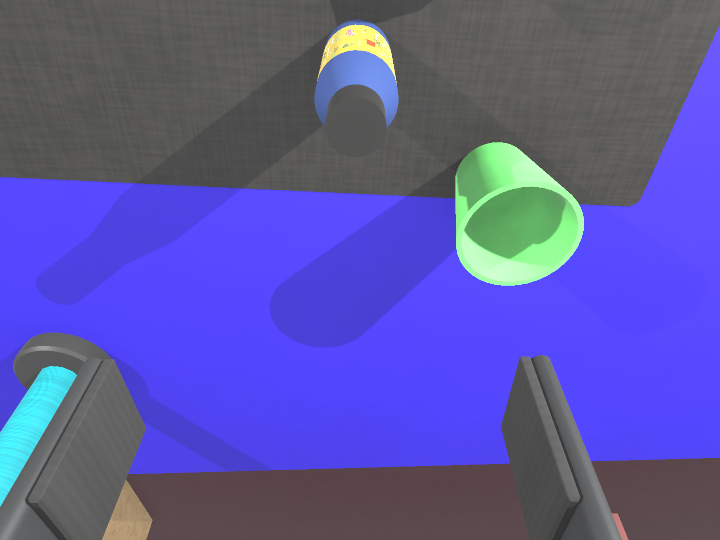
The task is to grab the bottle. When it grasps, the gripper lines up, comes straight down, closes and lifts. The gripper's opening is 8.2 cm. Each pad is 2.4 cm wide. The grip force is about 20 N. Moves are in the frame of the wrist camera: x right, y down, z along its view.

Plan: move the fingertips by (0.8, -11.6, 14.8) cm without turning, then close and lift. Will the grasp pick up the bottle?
Yes.

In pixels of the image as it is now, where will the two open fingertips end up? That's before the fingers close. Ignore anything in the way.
(279, 97) and (438, 96)

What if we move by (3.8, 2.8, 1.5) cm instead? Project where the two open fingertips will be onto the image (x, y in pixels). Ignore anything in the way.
(311, 492) and (641, 491)

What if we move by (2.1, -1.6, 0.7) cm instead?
(235, 318) and (589, 316)

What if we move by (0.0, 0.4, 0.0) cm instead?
(132, 412) and (509, 411)

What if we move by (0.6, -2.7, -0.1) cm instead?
(155, 269) and (537, 266)
